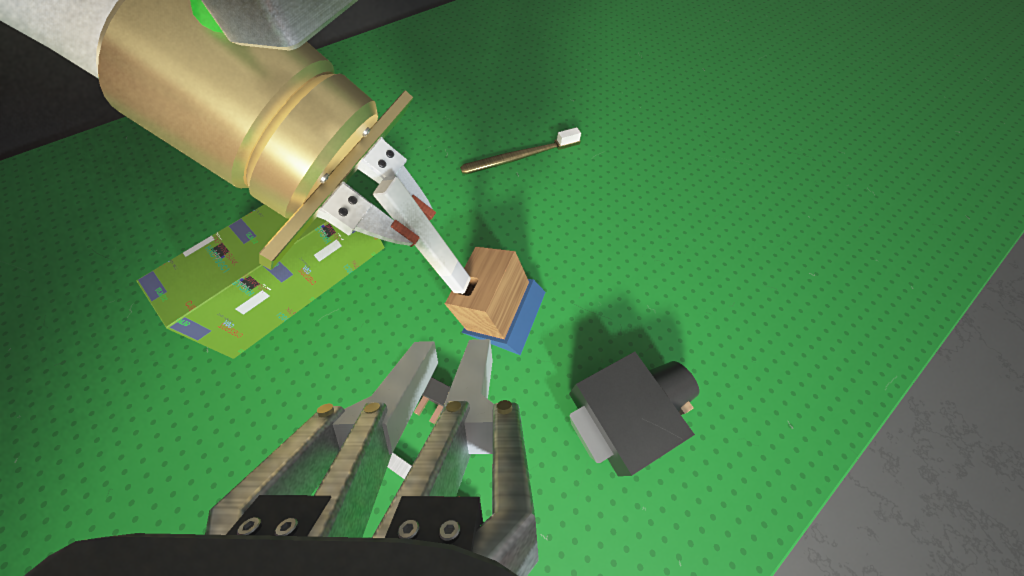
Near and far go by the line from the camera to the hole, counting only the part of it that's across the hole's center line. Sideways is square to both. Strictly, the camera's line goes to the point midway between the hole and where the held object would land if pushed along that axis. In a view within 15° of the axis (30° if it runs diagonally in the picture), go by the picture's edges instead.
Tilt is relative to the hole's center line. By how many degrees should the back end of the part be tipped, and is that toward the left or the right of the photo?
2°, toward the right.

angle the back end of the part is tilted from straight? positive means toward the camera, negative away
-2°

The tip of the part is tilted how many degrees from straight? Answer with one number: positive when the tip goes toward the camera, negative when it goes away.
+2°

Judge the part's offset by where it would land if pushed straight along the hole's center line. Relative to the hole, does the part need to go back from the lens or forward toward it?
Forward toward the lens, 3.3 mm.

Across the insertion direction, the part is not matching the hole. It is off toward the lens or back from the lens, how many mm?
Back from the lens, 3.3 mm.

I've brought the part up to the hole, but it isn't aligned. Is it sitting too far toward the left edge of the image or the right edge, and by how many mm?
The left edge, 2.8 mm

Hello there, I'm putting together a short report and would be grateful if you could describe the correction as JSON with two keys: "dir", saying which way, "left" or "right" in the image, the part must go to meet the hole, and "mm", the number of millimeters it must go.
{"dir": "right", "mm": 2.8}

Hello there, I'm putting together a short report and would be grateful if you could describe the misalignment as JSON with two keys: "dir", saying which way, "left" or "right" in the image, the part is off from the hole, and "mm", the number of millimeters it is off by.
{"dir": "left", "mm": 2.8}
